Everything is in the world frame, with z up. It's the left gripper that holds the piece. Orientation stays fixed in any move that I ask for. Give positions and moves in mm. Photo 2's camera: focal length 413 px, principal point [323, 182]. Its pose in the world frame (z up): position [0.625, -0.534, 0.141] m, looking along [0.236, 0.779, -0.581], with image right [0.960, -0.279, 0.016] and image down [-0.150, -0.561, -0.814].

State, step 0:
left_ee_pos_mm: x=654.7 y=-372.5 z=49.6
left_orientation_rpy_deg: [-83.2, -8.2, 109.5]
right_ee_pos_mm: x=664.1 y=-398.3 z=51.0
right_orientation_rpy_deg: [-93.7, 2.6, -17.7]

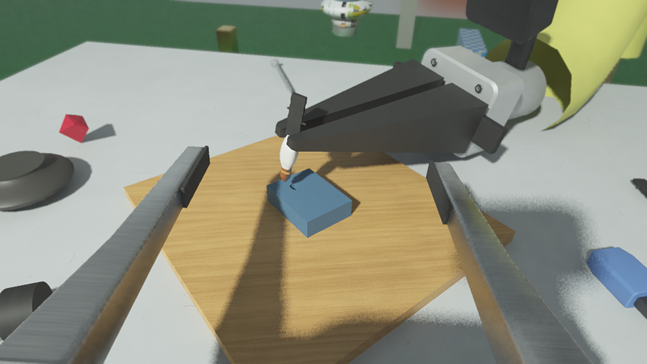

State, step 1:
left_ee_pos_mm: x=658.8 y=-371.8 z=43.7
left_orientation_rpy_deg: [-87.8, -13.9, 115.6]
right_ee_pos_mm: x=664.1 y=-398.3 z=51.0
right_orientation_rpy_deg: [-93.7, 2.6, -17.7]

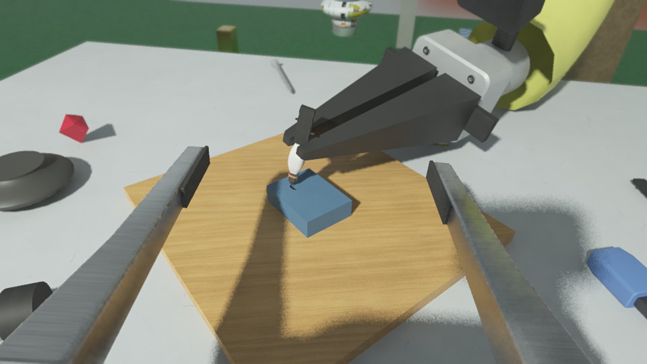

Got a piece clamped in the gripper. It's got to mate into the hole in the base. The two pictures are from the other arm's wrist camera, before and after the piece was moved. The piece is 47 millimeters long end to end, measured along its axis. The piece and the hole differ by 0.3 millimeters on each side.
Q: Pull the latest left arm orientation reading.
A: [-87.8, -13.9, 115.6]
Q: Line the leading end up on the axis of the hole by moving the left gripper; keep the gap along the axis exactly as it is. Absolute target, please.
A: x=659.8 y=-373.8 z=43.7
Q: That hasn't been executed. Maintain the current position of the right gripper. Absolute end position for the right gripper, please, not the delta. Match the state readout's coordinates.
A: x=664.1 y=-398.3 z=51.0
